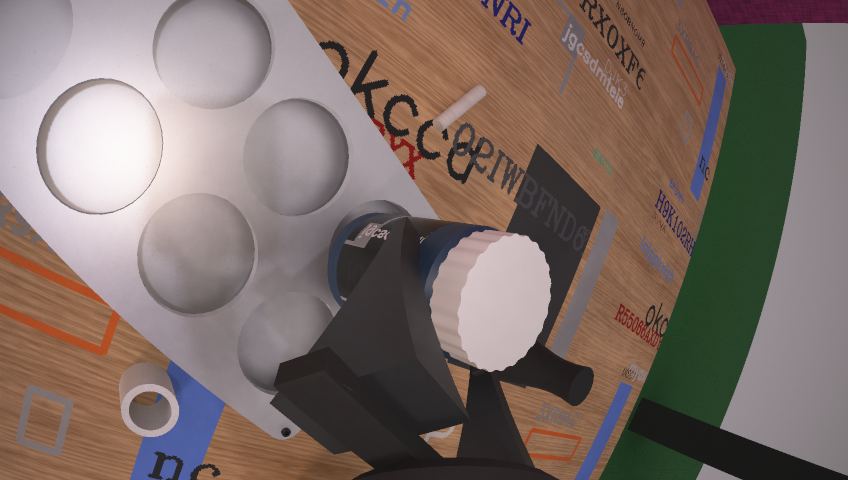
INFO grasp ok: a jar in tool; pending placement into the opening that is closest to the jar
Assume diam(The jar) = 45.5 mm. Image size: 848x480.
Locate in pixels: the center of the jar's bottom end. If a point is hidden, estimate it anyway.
(372, 265)

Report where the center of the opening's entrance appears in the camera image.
(377, 253)

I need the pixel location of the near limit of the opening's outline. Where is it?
(332, 235)

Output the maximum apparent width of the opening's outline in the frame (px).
107 px

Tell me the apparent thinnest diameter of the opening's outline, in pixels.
90 px

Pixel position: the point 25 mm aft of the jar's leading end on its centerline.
(408, 275)

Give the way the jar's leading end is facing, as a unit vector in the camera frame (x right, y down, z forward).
[-0.63, -0.11, 0.77]

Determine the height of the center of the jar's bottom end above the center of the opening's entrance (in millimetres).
5.2 mm

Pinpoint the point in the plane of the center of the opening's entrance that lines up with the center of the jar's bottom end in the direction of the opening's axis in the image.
(366, 263)

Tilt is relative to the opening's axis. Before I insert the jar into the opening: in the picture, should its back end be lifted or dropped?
Dropped

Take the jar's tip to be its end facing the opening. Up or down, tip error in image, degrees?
Down 4°

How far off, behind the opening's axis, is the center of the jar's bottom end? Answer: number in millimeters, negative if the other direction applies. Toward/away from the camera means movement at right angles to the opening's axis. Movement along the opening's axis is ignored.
-3.2

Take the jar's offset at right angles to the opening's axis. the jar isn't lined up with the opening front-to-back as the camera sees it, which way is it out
forward, toward the camera

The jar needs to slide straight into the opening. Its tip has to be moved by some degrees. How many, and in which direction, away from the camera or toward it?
2 degrees, away from the camera.

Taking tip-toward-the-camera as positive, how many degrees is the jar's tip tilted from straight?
2 degrees
